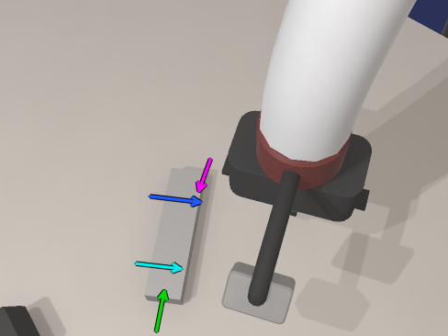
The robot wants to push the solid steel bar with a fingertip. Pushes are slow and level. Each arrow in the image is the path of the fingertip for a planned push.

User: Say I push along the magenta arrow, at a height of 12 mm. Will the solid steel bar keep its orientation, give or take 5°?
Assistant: Yes
